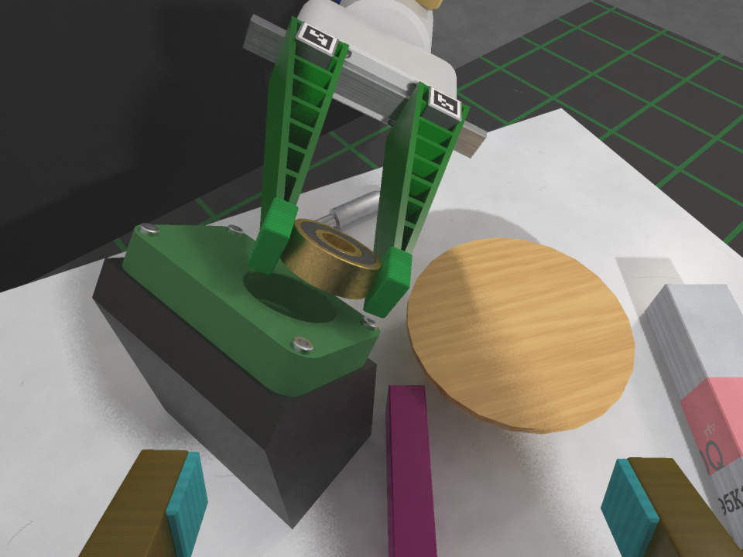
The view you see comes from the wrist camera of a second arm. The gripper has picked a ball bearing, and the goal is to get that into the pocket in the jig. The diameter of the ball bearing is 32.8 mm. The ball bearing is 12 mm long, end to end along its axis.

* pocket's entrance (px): [290, 295]
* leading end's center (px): [323, 272]
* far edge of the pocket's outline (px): [298, 280]
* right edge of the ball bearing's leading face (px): [366, 294]
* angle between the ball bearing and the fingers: 62 degrees
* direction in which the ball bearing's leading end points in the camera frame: [-0.46, 0.84, 0.27]
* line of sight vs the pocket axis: 68 degrees
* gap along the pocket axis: 12.0 mm
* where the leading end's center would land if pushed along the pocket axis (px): [309, 302]
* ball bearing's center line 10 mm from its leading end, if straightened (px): [335, 246]
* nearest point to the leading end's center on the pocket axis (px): [304, 264]
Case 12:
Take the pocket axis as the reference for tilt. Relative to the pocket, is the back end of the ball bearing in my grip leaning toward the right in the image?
Yes
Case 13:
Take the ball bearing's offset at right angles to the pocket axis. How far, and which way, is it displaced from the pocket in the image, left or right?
6.8 mm right
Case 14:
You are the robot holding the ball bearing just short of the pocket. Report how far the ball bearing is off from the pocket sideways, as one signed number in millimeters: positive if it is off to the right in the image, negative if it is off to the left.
+6.8 mm
